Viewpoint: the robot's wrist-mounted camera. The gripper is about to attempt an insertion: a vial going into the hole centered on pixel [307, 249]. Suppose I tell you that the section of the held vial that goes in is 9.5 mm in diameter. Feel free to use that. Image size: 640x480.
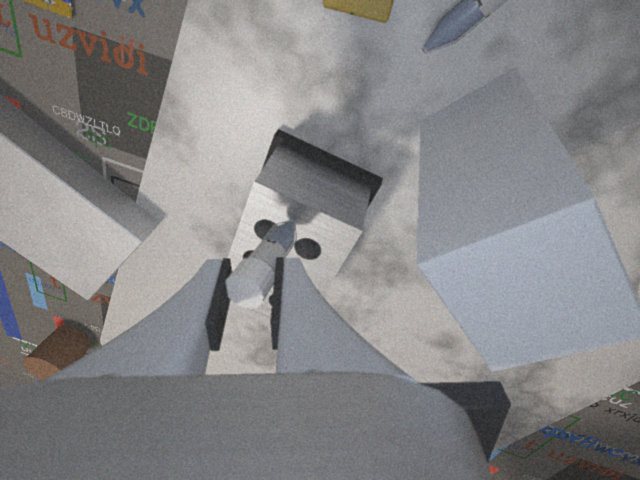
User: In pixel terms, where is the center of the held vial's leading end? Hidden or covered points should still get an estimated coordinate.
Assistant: (292, 222)
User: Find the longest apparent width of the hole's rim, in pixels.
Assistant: 28
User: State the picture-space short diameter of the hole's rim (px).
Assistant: 21
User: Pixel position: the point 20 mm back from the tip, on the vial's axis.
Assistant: (270, 254)
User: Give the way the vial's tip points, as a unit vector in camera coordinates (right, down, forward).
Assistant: [0.30, -0.54, 0.79]
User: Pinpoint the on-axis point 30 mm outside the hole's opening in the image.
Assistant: (286, 307)
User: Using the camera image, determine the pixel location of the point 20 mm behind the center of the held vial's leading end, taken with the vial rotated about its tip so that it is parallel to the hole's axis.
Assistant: (277, 257)
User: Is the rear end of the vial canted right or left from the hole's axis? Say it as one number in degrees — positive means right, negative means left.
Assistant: -7
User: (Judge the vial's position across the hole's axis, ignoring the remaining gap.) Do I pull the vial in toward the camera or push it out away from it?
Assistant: Push it out away from the camera, 9.3 mm.
